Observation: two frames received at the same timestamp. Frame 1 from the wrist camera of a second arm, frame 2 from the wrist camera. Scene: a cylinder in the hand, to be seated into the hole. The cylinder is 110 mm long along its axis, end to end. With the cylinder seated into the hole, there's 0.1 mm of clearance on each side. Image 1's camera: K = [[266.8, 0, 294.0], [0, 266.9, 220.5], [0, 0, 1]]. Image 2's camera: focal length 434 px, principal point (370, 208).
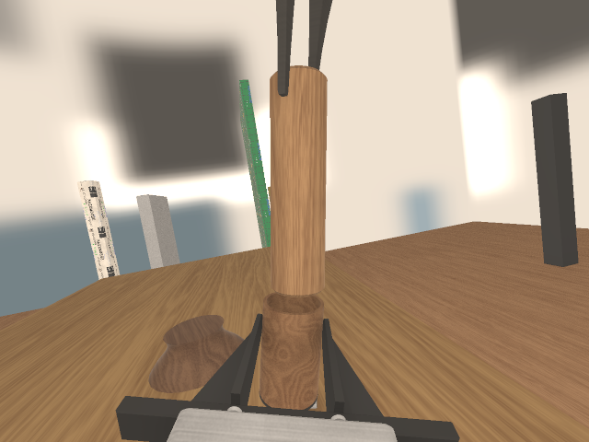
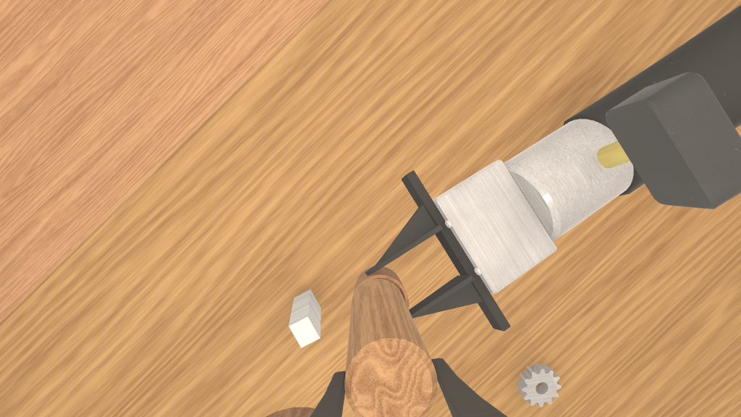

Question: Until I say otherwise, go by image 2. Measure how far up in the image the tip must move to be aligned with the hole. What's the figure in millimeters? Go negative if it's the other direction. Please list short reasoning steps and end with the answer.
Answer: Tip at (377, 303), hole at (380, 303)
Gap along the axis ≈ 6.8 mm
Pushed straight in, it lands at (377, 301)
Its miss has a component of 1.8 px up in the image
Scale that way ≈ 1.74 px/mm
Offset = 1.8 / 1.74 = 1.0 mm
Answer: -1.0
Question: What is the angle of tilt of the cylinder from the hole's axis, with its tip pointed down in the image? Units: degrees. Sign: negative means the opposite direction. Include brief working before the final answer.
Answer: Tip at (377, 303)
50 mm back along its center line: (382, 329)
If it were straight, that would be at (379, 324)
The difference has a component of 5.6 px down in the image
At about 2.26 px/mm, that's 5.6 / 2.26 = 2.5 mm
Its tail end leans asin(2.5 / 50) = 3° that way, so its tip points up in the image
Answer: -3
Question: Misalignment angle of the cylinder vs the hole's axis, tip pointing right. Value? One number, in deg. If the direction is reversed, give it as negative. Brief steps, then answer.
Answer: Tip at (377, 303)
50 mm back along its center line: (382, 329)
If it were straight, that would be at (379, 324)
The difference has a component of 2.6 px right
At about 2.24 px/mm, that's 2.6 / 2.24 = 1.2 mm
Its tail end leans asin(1.2 / 50) = 1° that way, so its tip points left
Answer: -1
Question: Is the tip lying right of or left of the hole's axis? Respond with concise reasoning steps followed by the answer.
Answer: Tip at (377, 303), hole at (380, 303)
Gap along the axis ≈ 6.8 mm
Pushed straight in, it lands at (377, 301)
Its miss has a component of 2.9 px left
Scale that way ≈ 1.73 px/mm
Offset = 2.9 / 1.73 = 1.7 mm
Answer: left
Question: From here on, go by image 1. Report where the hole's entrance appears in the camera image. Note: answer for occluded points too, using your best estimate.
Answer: (293, 301)
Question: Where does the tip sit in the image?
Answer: (297, 288)
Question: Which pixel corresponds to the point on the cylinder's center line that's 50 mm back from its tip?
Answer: (298, 196)
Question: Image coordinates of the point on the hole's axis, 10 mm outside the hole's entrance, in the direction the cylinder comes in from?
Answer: (294, 283)
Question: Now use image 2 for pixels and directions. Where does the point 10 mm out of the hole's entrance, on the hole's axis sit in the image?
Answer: (380, 306)
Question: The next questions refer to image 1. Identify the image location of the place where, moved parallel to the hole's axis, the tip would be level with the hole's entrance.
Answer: (296, 300)
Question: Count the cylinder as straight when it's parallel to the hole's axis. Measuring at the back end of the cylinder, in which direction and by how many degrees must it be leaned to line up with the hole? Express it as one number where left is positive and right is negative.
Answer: -3°
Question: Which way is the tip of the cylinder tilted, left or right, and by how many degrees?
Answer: Right, 3 degrees
